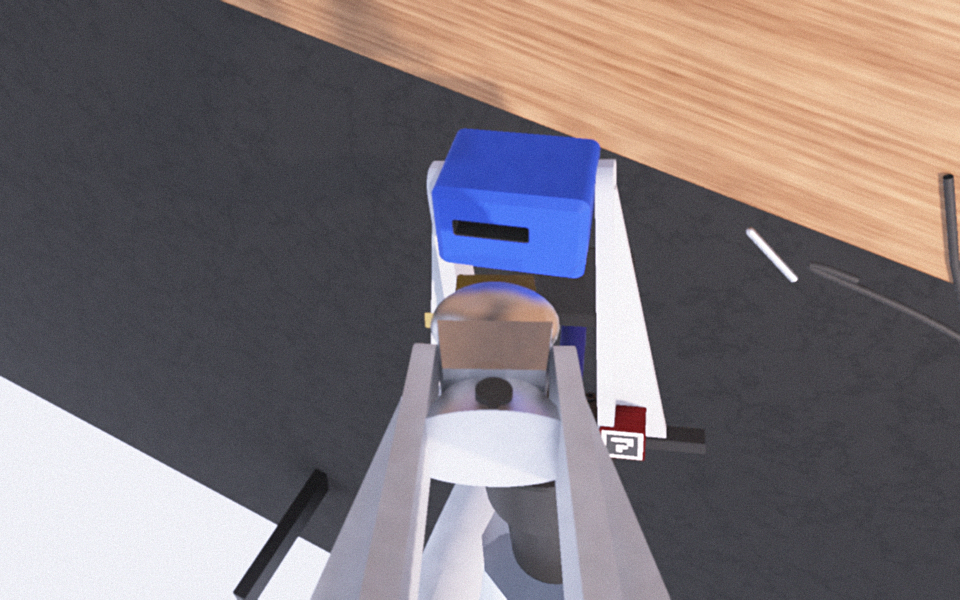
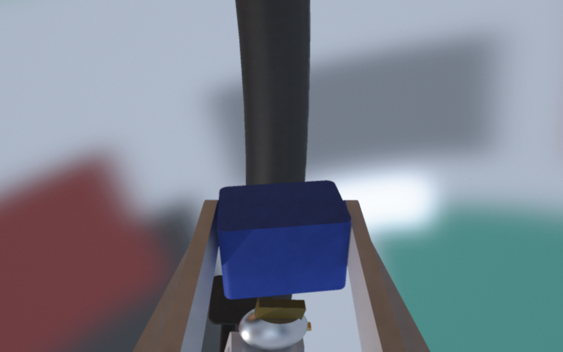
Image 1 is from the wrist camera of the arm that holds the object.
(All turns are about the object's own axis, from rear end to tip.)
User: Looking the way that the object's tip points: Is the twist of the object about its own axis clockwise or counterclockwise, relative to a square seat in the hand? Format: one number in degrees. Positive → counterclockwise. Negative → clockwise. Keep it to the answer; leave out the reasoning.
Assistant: 0

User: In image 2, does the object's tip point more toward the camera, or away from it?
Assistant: Toward

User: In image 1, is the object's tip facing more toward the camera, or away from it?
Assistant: Away
